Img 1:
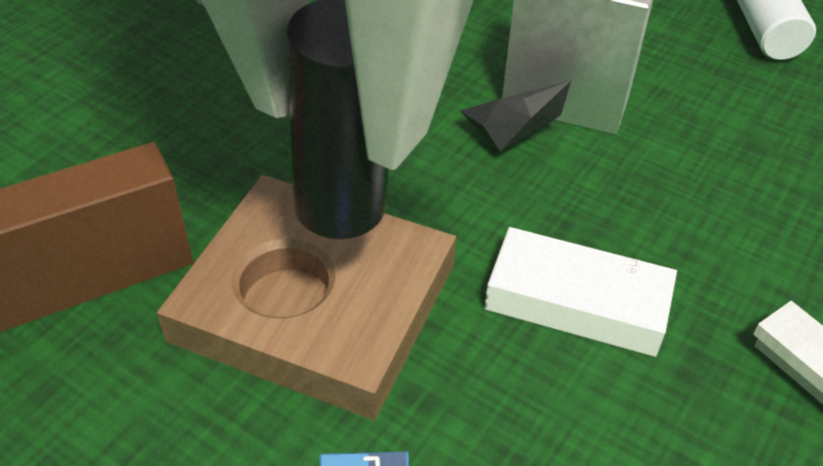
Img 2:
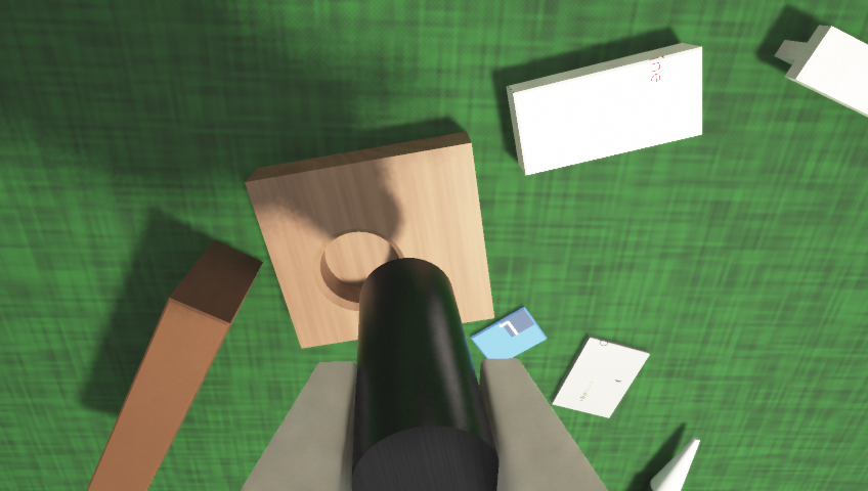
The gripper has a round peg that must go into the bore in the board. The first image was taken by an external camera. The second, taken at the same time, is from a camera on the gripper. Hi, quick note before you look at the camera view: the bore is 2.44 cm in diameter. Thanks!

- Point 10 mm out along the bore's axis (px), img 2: (357, 288)
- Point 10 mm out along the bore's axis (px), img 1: (280, 252)
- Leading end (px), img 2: (407, 299)
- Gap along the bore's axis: 29.5 mm

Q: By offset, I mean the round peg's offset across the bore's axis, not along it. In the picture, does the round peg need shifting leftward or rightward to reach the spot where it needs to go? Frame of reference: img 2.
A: It needs shifting leftward.

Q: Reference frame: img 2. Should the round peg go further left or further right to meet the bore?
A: left
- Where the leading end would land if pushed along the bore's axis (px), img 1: (343, 279)
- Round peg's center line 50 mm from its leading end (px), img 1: (342, 41)
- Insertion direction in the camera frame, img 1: [-0.02, 0.67, 0.74]

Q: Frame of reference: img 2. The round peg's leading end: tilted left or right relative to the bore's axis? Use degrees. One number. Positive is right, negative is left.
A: -4

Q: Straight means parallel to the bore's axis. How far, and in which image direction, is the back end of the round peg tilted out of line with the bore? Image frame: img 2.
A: 4° to the right
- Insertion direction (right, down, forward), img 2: [-0.03, -0.45, 0.89]
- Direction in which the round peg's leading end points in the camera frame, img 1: [-0.07, 0.65, 0.76]

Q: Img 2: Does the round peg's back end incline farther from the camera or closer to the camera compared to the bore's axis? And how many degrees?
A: 0 degrees
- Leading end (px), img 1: (339, 203)
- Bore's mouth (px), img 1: (283, 277)

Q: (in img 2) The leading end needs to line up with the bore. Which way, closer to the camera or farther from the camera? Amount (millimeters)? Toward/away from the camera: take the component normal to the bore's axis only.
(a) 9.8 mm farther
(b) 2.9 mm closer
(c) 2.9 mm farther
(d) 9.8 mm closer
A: a

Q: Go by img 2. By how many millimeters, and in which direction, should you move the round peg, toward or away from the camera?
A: 9.8 mm away from the camera
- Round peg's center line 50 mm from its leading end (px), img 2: (425, 467)
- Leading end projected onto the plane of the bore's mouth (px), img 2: (407, 246)
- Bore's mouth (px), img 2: (360, 271)

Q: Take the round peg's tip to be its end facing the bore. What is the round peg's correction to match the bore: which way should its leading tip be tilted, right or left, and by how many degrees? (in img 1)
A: Right, 3 degrees

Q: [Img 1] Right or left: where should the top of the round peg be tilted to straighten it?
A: left
